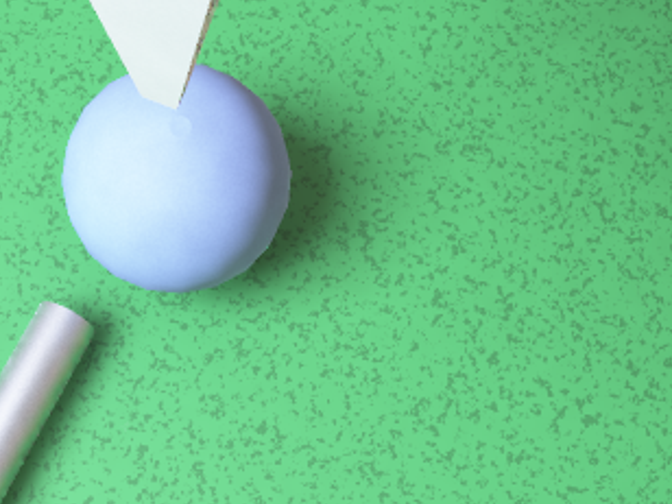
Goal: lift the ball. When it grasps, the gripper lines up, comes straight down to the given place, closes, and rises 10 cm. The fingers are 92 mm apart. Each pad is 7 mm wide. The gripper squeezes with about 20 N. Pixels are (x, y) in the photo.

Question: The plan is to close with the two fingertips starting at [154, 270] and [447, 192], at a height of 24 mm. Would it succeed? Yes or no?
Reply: No
